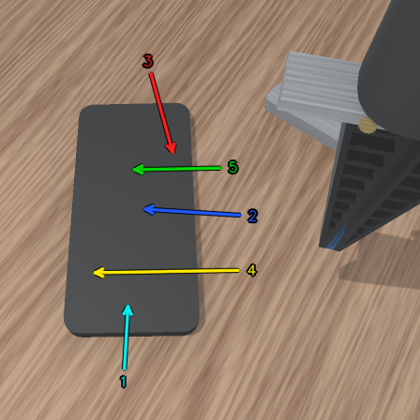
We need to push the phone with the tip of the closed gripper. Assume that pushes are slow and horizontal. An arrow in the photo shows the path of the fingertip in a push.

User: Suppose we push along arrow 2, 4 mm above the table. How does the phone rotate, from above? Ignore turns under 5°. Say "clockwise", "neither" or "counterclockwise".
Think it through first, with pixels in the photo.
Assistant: The push goes from (239, 215) to (145, 209).
In the photo, it goes mostly left.
The center of mass is at (133, 208).
The push's line passes through the center of mass.
Pushing left, through the center of mass, slides it with almost no turn.
Answer: neither
